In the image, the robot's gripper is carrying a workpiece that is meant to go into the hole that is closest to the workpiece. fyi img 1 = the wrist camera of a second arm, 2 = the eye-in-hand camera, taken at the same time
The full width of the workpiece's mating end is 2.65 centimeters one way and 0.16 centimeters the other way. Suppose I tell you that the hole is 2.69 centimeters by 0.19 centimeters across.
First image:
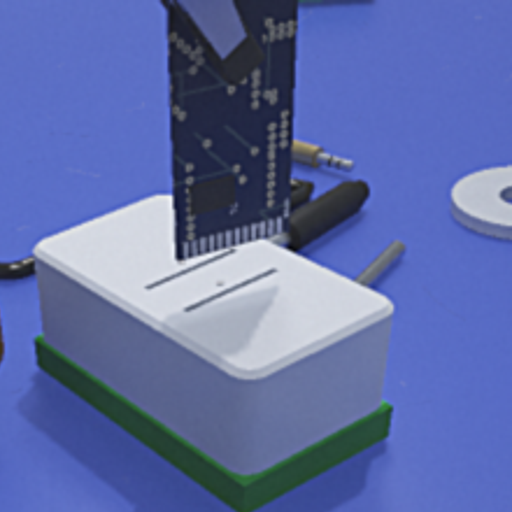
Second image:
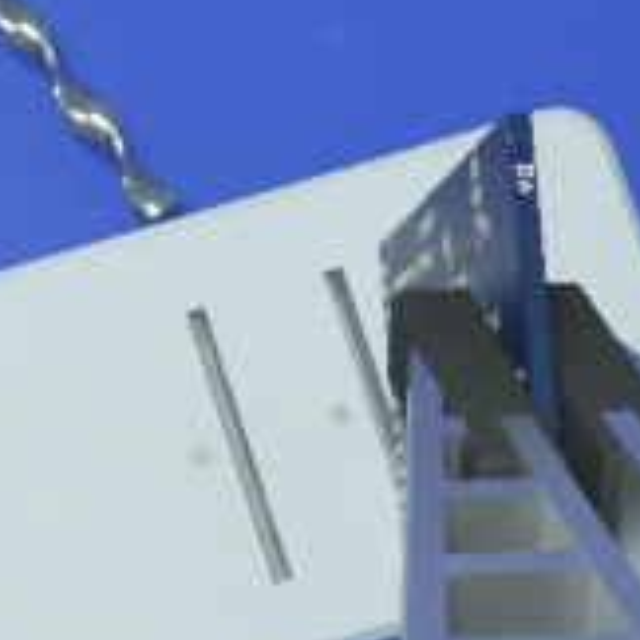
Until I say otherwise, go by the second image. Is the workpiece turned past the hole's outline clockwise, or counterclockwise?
clockwise
